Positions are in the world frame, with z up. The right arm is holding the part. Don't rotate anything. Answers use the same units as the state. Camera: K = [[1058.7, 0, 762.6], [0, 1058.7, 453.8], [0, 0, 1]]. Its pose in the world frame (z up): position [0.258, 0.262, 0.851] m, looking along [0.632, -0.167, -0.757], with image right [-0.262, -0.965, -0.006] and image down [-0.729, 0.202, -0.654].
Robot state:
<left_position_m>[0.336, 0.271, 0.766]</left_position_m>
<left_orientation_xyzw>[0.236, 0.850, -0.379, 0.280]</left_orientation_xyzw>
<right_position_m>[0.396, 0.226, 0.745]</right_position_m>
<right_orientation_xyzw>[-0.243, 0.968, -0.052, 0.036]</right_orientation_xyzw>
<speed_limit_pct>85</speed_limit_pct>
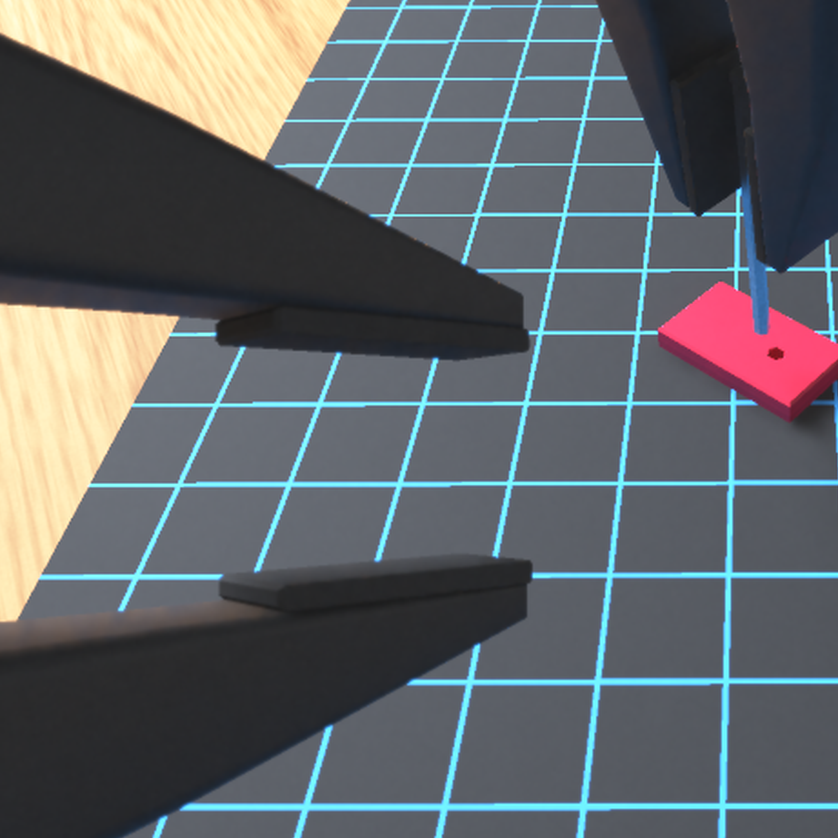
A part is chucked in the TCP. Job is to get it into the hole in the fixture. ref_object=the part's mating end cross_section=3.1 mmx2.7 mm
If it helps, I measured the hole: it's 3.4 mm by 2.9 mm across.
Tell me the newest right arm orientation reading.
[-0.243, 0.968, -0.052, 0.036]

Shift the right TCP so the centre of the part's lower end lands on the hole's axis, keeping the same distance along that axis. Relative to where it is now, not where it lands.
[0.002, -0.003, 0.000]

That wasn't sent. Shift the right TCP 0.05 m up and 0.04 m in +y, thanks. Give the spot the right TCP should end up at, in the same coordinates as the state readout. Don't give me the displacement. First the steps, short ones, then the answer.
Now at [0.396, 0.226, 0.745]
Move by [0.000, 0.040, 0.050]
x: 0.396 + 0.000 = 0.396
y: 0.226 + 0.040 = 0.266
z: 0.745 + 0.050 = 0.795
Answer: [0.396, 0.266, 0.795]
